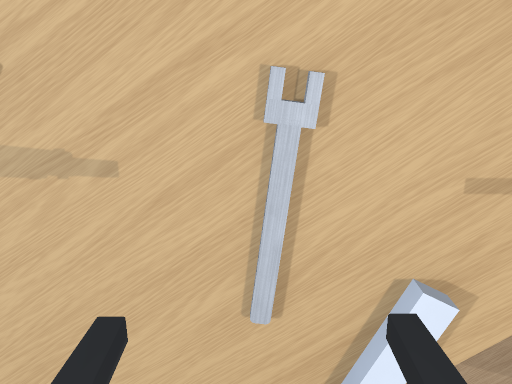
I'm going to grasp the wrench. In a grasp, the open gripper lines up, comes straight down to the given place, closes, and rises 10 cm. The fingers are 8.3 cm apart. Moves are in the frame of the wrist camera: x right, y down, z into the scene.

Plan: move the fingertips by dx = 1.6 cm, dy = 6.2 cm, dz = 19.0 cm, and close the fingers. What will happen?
The fingers miss it, and close on air.

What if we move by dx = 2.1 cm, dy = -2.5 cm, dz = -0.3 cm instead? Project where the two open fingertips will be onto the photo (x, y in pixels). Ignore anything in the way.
[192, 251] and [459, 249]

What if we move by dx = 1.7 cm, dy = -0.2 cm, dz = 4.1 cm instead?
[198, 294] and [399, 292]
